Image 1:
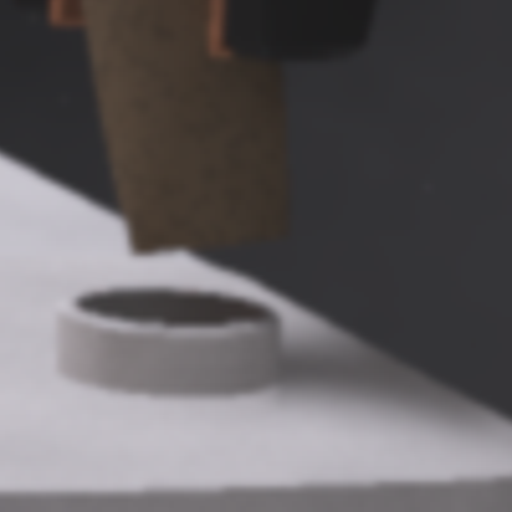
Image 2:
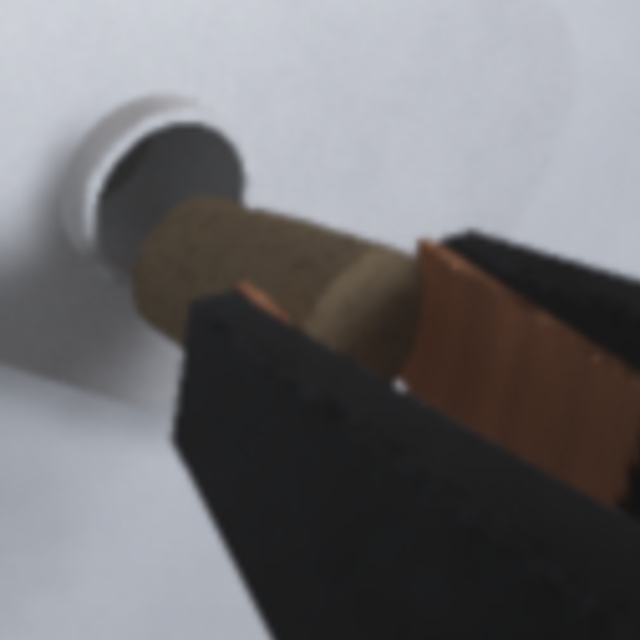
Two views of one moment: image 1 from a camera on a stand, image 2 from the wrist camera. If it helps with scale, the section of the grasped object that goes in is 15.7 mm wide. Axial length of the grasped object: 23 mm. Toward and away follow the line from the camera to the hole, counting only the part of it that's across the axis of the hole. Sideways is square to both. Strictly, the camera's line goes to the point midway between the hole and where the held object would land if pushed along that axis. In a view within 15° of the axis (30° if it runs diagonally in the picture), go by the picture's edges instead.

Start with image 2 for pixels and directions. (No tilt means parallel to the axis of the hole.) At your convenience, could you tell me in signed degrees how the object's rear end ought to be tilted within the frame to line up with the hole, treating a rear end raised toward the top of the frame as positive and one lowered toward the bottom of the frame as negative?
-9.5°
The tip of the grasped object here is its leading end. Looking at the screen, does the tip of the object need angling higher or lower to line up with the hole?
Higher
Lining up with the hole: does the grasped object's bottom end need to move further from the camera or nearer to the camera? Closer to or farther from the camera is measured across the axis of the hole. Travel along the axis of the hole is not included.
nearer
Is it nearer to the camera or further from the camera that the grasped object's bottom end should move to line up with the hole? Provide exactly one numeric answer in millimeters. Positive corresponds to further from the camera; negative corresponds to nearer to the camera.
-3.1
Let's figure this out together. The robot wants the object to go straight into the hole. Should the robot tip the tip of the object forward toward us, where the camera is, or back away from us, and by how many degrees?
Back away from us, 10.9 degrees.
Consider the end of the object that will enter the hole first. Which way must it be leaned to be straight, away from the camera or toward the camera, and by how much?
Away from the camera, 10.9°
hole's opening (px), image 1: (170, 307)
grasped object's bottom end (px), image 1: (211, 247)
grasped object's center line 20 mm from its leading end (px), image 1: (182, 15)
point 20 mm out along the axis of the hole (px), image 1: (184, 75)
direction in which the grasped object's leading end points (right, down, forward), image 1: [0.12, 0.99, 0.01]
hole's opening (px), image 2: (171, 202)
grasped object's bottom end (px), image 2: (188, 263)
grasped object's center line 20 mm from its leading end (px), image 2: (337, 333)
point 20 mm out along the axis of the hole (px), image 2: (269, 276)
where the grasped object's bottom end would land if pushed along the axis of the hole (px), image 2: (168, 246)
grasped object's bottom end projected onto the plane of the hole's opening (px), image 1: (207, 302)
